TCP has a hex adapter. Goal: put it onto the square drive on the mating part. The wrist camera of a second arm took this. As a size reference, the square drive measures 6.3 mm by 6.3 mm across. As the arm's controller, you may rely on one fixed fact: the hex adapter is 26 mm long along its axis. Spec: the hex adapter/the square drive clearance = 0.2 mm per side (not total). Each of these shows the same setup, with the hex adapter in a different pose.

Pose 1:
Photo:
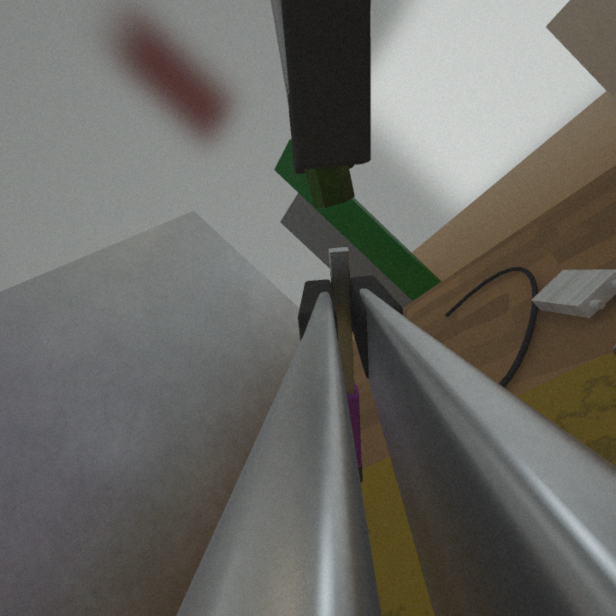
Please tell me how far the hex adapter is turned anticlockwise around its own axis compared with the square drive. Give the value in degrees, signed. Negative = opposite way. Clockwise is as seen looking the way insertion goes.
-1
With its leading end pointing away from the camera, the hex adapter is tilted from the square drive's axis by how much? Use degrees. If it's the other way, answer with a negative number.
3
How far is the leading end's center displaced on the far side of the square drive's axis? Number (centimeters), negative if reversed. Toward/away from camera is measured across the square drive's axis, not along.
0.4
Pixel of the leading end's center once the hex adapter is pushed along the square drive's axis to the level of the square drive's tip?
[337, 247]
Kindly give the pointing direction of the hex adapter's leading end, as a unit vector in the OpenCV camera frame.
[0.28, 0.87, 0.40]

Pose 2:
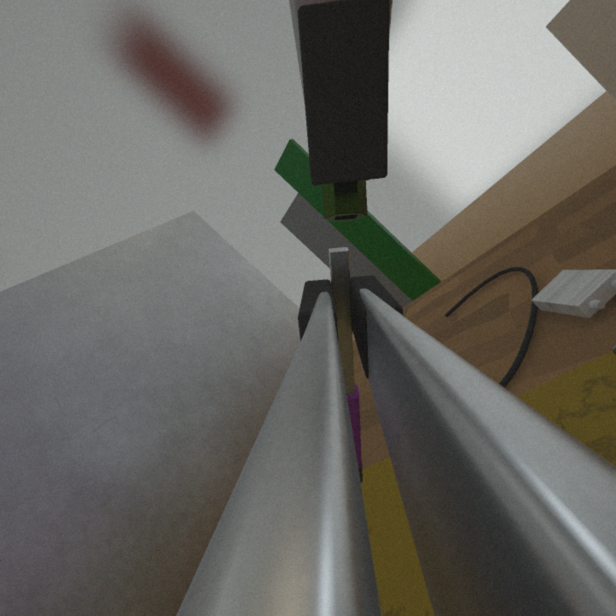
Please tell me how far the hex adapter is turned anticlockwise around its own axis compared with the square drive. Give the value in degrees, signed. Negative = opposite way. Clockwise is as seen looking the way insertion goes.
0
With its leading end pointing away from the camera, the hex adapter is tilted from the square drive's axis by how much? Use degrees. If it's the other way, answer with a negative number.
-16
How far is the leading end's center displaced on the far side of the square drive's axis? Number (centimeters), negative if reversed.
-0.2
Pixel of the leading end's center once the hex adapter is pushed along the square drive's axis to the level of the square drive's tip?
[347, 250]
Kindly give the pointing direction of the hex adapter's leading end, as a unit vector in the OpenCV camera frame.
[0.08, 0.99, 0.11]

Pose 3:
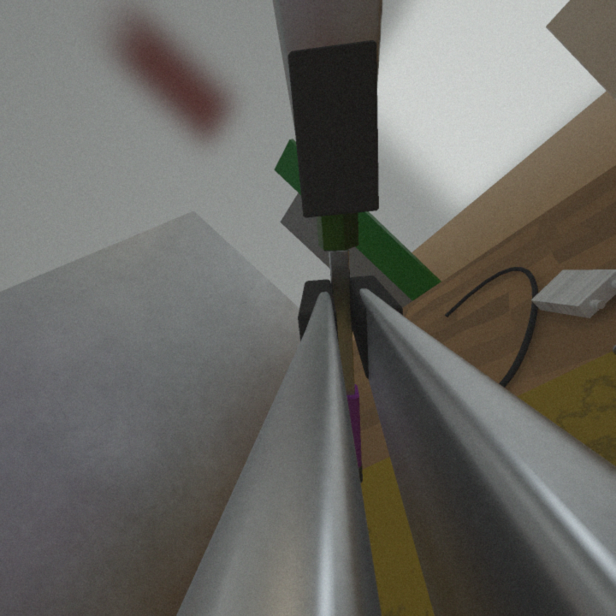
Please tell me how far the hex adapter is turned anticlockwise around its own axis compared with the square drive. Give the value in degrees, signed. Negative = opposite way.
-17
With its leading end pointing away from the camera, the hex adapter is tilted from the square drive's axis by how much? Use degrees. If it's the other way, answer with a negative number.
4
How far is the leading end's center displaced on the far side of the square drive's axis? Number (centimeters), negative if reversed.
0.0
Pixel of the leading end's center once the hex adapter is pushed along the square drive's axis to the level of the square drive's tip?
[338, 249]
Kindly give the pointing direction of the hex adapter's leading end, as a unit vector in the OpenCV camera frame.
[0.10, 0.89, 0.44]

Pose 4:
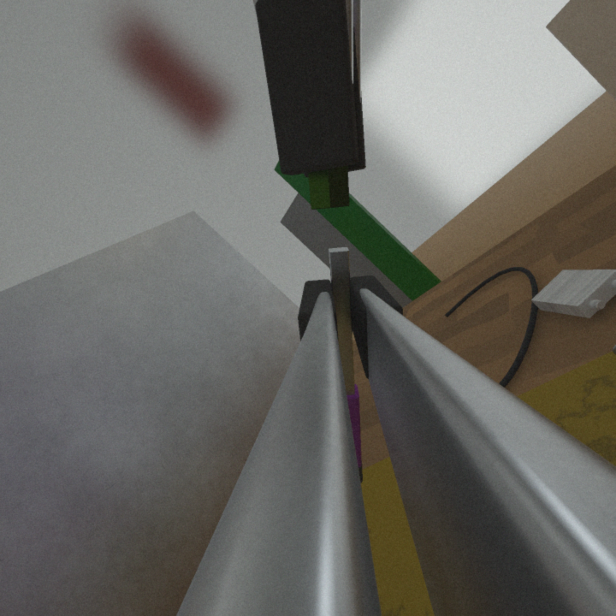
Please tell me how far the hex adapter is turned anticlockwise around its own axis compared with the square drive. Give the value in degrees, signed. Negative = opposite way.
-32
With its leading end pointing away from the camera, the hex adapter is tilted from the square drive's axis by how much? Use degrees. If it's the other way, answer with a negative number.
-3
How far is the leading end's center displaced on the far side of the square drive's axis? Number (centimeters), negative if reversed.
0.0
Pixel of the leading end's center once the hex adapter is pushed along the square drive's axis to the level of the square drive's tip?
[332, 250]
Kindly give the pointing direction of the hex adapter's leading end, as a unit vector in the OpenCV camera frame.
[0.09, 0.94, 0.33]
